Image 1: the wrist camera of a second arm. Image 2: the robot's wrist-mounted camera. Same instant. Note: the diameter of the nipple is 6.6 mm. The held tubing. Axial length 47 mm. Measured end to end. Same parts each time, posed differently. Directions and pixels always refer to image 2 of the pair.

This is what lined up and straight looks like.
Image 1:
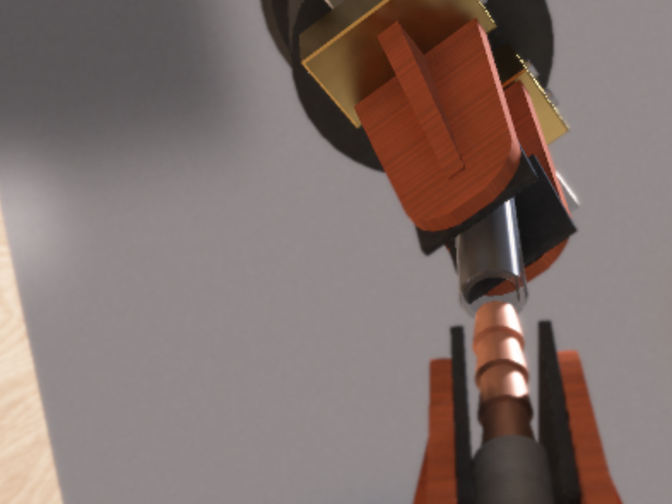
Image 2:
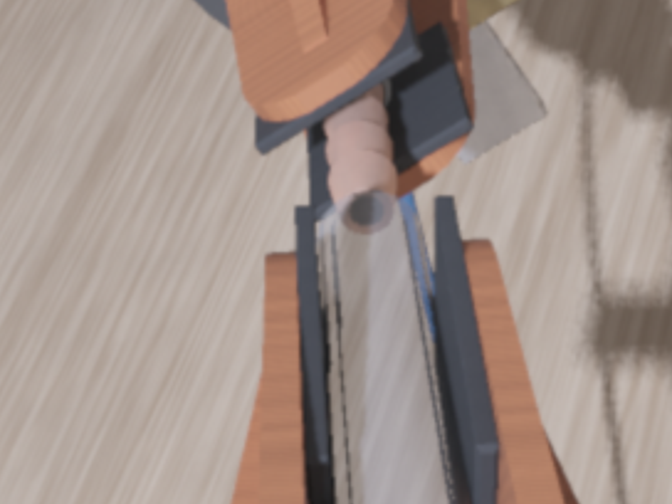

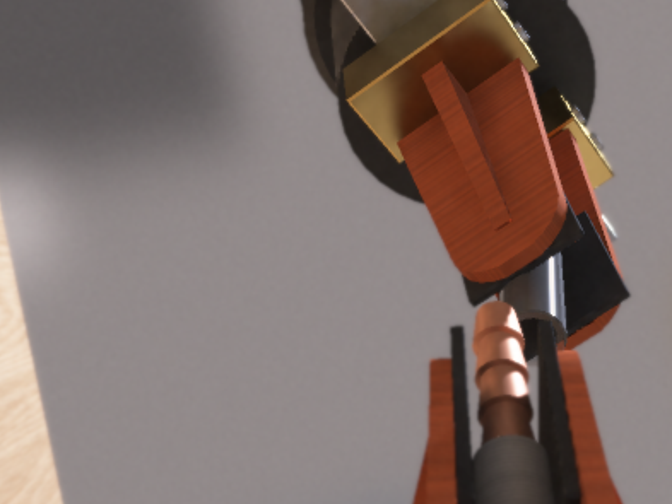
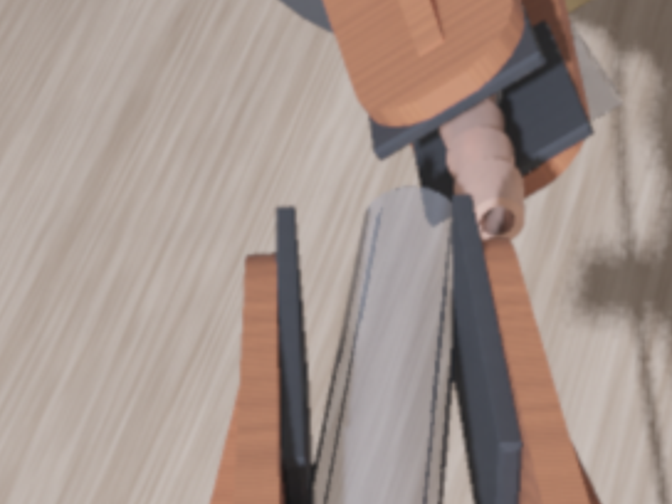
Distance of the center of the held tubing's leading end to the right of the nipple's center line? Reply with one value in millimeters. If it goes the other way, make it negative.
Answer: -7.6
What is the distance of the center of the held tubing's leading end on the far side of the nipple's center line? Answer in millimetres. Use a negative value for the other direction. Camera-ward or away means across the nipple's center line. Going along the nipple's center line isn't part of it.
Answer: -2.4
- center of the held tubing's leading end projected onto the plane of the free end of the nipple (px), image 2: (411, 217)

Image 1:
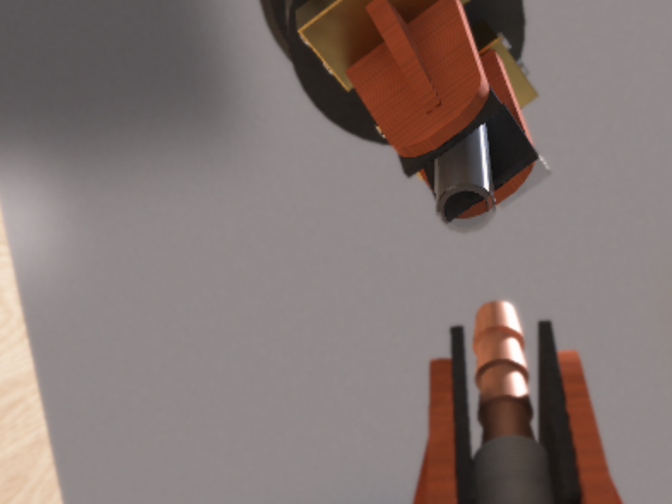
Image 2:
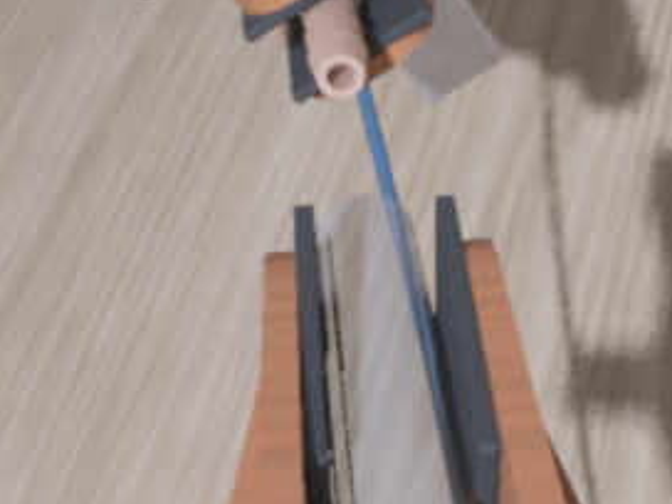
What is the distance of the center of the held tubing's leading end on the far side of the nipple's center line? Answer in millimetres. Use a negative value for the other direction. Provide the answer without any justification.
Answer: +3.3
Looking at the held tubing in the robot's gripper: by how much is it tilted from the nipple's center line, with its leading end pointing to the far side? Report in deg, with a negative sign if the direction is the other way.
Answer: -0.3
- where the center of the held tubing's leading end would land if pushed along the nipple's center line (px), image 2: (342, 104)
